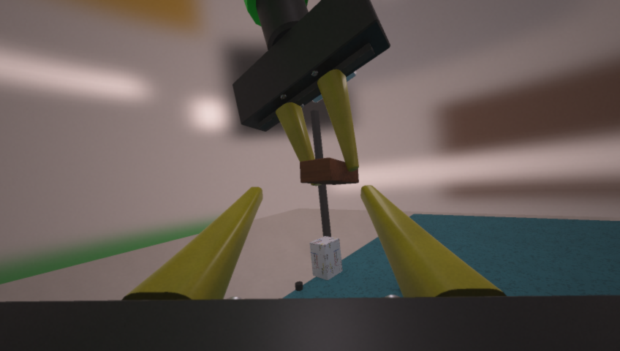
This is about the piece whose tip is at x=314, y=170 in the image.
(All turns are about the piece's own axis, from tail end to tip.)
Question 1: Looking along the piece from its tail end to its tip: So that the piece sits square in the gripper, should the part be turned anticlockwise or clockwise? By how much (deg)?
clockwise, 16°
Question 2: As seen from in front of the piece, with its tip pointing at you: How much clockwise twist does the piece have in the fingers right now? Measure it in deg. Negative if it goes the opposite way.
16
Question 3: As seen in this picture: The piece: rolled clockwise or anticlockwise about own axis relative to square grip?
clockwise
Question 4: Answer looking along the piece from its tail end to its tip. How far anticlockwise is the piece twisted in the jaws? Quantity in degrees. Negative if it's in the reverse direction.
16
